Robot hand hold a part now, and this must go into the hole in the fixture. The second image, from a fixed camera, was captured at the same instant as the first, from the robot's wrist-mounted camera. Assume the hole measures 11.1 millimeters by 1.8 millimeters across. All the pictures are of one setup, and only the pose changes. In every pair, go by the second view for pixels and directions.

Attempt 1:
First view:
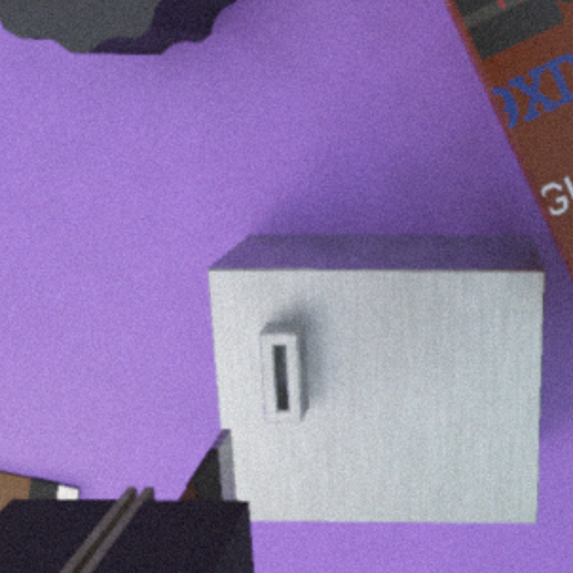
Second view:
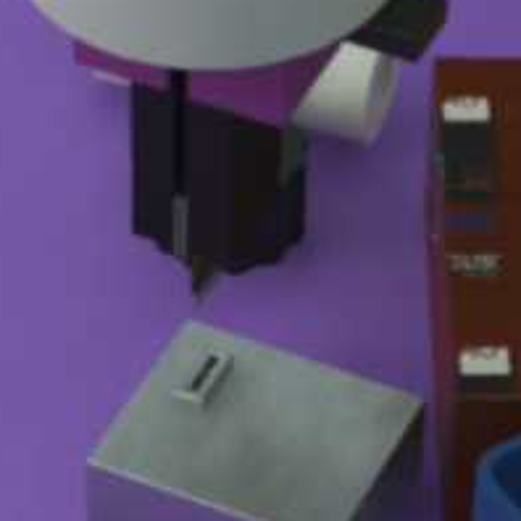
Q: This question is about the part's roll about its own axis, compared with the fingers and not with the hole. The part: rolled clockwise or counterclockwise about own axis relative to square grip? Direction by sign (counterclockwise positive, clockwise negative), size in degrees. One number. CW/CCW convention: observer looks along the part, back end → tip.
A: 0.0

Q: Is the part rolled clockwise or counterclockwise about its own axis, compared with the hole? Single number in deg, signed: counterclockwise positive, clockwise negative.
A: 0.0

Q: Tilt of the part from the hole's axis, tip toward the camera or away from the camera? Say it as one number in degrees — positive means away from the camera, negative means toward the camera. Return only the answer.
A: 0.0

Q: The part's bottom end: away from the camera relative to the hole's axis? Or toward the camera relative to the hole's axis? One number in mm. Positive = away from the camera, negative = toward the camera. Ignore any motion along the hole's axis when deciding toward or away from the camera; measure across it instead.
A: 0

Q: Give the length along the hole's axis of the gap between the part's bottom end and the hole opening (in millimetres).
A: 22 mm

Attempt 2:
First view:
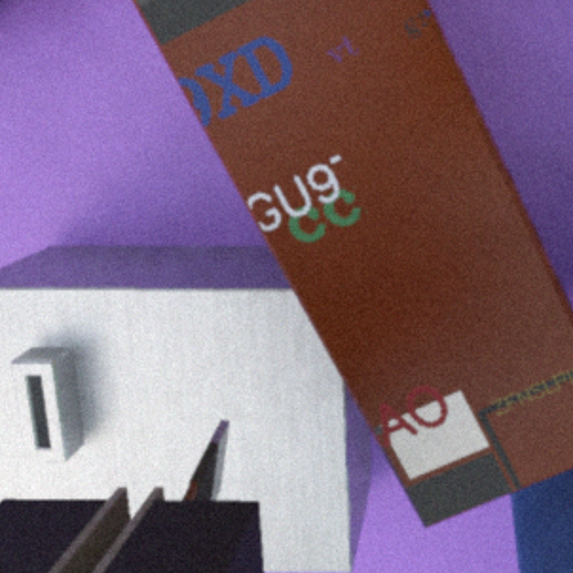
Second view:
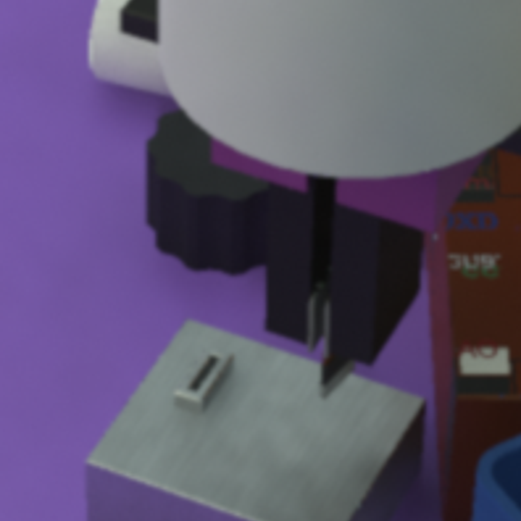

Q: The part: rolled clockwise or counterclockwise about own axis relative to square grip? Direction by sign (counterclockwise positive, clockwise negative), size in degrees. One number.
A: -12.2

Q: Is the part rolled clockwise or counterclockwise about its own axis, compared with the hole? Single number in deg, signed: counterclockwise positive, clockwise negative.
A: -12.1

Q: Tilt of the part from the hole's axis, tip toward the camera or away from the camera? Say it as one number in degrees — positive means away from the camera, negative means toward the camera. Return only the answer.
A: +5.5

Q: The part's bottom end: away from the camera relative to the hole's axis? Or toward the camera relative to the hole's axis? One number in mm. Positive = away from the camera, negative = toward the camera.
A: -12

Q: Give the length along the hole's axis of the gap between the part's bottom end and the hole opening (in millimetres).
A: 9 mm
